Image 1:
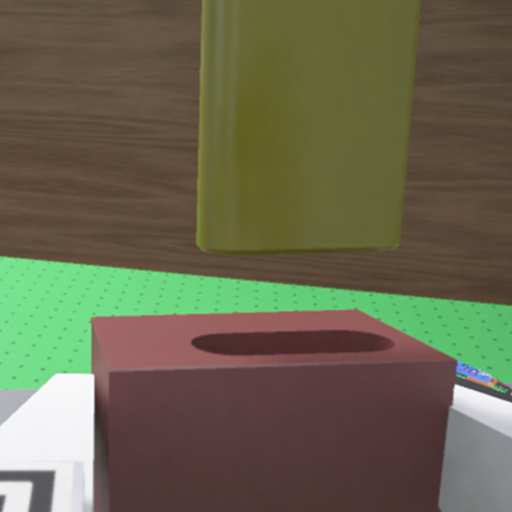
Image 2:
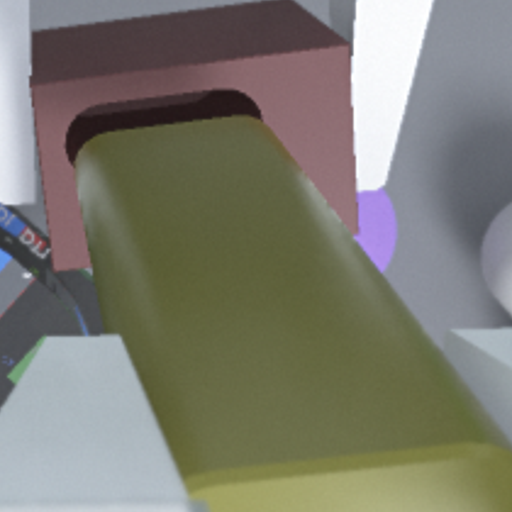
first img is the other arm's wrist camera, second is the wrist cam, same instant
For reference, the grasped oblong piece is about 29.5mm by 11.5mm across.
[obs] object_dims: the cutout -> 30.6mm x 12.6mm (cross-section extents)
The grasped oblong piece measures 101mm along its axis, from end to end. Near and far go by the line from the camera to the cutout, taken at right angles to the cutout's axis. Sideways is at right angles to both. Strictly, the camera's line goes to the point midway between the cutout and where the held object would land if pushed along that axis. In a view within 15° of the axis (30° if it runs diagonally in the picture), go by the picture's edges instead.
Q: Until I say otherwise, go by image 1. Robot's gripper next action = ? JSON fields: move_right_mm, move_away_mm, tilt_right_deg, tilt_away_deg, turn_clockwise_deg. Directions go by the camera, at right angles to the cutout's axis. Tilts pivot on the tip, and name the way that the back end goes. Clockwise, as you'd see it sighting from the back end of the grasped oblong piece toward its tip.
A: {"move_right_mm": 0.0, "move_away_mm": 0.0, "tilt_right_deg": 0, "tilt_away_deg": 0, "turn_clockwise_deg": 0}
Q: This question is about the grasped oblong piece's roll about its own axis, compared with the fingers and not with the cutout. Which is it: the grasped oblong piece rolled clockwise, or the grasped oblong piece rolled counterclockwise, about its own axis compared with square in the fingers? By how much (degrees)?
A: Counterclockwise, 6 degrees
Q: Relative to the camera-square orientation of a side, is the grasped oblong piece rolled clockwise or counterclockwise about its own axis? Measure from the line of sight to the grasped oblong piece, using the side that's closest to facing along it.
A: Counterclockwise
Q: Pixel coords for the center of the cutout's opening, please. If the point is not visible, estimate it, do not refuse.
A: (291, 342)
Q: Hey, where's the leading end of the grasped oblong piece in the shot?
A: (296, 248)
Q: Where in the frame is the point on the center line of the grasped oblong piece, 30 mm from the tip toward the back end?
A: (308, 33)
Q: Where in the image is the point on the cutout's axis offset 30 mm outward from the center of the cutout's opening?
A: (302, 139)
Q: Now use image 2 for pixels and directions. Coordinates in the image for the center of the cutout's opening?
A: (163, 135)
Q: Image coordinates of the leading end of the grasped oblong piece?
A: (175, 160)
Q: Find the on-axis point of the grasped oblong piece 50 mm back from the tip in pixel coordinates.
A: (232, 284)
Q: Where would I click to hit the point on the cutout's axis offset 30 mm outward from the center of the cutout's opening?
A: (190, 192)
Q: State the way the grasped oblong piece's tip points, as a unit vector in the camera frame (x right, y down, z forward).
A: [0.02, -0.31, 0.95]
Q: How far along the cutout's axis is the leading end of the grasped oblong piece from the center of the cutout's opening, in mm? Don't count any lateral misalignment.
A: 14.3 mm
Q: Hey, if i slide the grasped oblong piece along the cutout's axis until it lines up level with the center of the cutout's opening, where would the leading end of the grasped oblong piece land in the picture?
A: (163, 135)
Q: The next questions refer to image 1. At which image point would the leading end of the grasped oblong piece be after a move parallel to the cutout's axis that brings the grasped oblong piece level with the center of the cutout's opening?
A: (291, 342)
